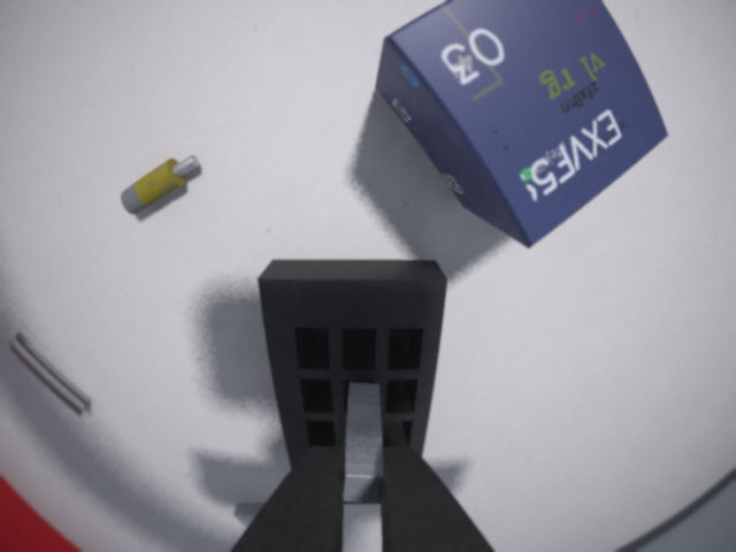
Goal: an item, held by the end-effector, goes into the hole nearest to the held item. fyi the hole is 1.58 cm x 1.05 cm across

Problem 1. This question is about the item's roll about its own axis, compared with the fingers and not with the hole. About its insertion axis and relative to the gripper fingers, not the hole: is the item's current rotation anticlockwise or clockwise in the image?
clockwise
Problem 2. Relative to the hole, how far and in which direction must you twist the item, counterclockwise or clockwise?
Twist it 5° counterclockwise.
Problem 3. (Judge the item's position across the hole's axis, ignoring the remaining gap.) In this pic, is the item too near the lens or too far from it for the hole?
Too near
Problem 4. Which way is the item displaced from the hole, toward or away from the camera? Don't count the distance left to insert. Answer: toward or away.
toward
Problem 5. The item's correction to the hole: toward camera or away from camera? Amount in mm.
Away from camera, 2 mm.
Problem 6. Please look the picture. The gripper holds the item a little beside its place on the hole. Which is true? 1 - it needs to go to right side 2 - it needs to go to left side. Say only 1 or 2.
2
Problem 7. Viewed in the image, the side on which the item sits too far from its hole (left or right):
Right
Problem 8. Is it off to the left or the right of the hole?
right
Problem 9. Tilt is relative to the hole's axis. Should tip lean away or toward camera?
away
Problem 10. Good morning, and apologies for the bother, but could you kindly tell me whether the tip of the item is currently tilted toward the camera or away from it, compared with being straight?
Toward
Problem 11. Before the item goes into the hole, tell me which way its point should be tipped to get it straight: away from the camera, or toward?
Away
